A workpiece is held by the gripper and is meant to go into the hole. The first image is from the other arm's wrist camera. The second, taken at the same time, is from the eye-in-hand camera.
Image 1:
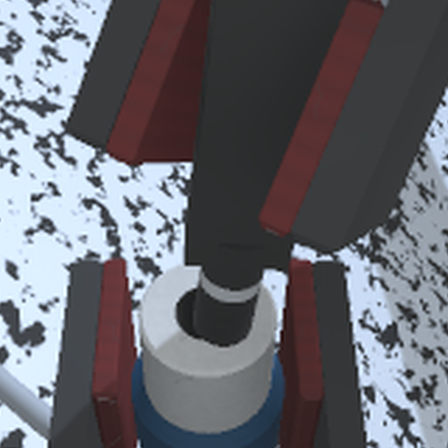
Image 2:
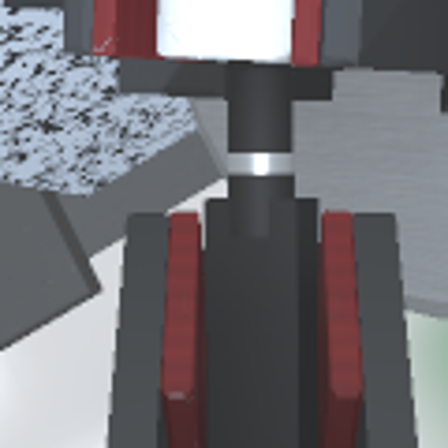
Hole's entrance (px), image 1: (207, 312)
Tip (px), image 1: (221, 323)
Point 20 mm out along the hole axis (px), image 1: (207, 164)
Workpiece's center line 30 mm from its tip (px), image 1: (270, 56)
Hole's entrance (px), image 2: (236, 60)
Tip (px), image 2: (260, 71)
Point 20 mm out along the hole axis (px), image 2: (222, 306)
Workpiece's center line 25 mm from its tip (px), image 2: (261, 380)
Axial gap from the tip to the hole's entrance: 0.7 mm
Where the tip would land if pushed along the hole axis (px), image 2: (260, 61)
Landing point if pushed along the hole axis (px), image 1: (221, 327)
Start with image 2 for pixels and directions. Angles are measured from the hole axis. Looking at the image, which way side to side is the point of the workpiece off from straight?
Left
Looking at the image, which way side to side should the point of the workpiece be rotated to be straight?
Right
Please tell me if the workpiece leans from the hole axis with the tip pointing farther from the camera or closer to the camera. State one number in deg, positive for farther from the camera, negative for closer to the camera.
+5.2
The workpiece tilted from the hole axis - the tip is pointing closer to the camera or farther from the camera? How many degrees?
Farther, 5.2°
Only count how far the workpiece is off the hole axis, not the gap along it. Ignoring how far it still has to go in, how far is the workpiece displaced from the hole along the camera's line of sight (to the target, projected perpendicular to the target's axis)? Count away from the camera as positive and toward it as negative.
+0.8 mm
